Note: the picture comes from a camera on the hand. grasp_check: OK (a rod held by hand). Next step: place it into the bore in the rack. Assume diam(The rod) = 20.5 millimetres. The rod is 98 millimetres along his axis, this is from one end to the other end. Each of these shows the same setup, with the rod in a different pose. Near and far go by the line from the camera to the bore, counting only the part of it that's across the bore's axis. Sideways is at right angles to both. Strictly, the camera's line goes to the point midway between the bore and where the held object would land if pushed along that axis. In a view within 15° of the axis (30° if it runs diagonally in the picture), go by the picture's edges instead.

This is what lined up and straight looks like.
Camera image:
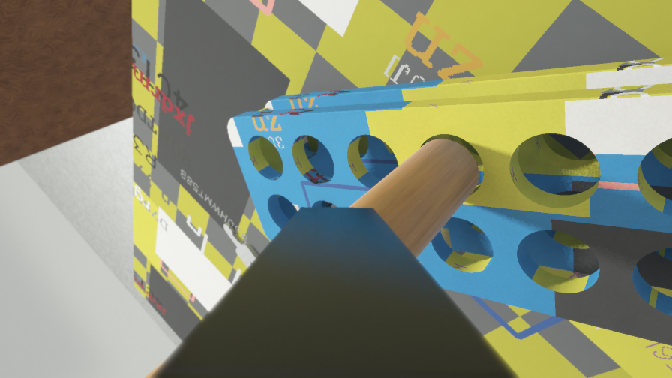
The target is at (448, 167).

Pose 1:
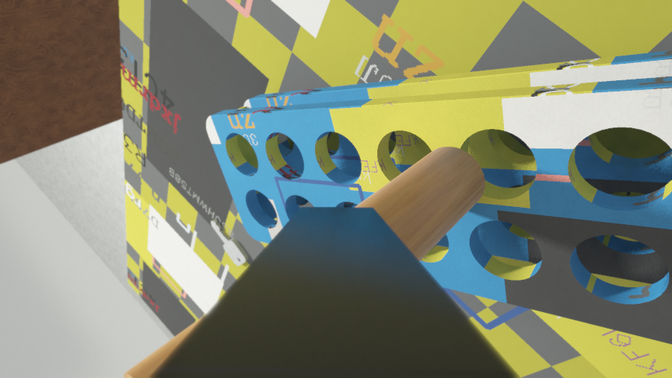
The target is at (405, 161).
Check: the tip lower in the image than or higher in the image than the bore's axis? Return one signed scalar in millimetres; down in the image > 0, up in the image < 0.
13.7
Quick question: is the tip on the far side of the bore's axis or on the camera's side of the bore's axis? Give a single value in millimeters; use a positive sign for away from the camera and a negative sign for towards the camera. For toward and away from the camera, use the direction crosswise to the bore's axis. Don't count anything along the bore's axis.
-9.3
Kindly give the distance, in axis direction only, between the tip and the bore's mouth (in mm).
0.7 mm

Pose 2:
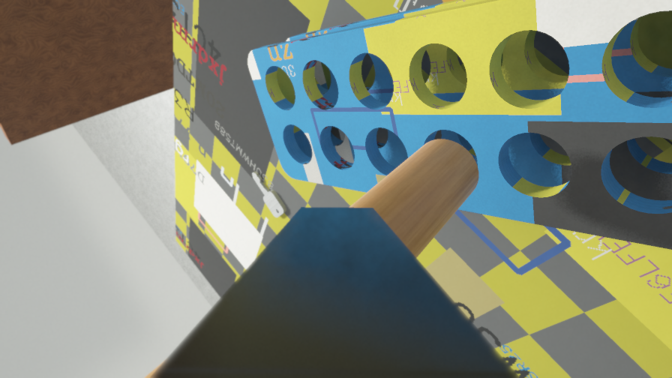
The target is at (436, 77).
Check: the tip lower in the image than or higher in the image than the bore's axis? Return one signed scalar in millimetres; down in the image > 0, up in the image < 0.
26.0
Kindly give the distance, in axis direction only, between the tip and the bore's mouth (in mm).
18.8 mm

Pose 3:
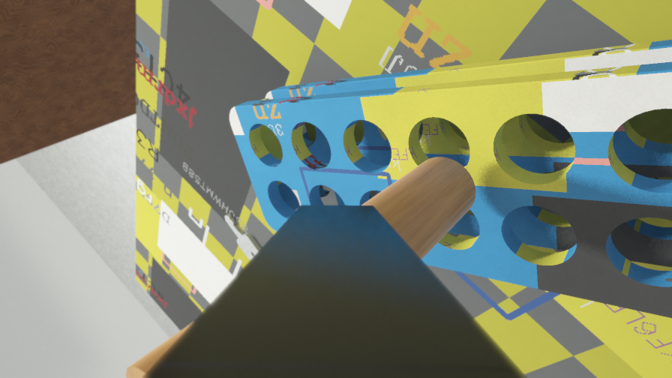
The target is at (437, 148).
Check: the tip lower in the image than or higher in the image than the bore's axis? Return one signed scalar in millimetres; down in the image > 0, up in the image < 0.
10.3
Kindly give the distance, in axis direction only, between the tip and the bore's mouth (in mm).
10.2 mm

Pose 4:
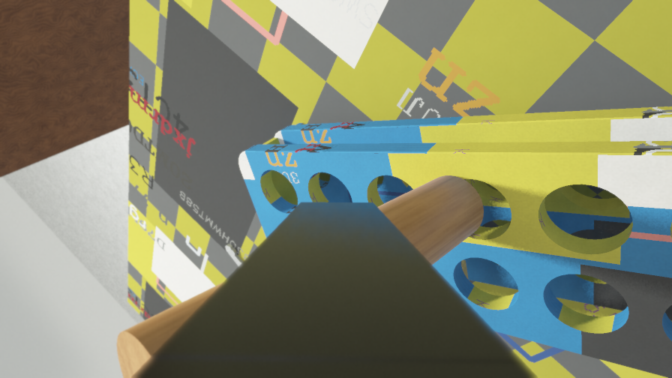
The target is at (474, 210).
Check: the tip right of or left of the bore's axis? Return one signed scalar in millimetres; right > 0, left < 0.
-6.2
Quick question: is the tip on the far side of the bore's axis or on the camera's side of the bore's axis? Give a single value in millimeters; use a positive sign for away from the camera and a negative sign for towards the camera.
2.0
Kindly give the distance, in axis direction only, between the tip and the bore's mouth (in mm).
2.5 mm

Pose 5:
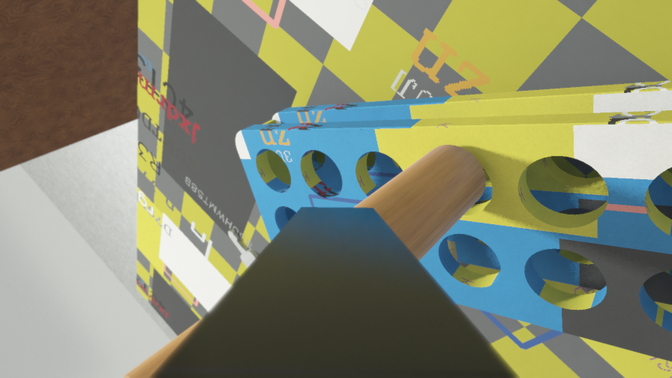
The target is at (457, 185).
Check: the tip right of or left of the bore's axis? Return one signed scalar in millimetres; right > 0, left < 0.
-2.9
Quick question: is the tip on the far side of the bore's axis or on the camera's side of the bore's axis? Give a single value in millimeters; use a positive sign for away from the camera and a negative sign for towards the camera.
-3.6
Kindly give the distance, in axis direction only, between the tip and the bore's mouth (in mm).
3.0 mm

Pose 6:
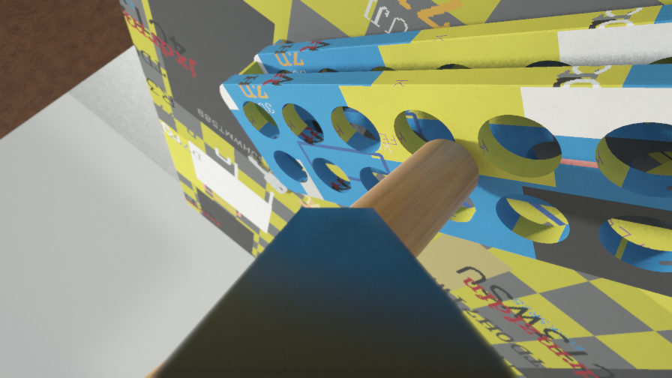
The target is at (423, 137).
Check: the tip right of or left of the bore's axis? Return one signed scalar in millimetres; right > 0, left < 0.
11.3
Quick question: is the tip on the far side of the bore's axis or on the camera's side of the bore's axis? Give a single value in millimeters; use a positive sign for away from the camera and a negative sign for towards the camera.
0.4
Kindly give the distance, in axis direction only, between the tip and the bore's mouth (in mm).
5.1 mm
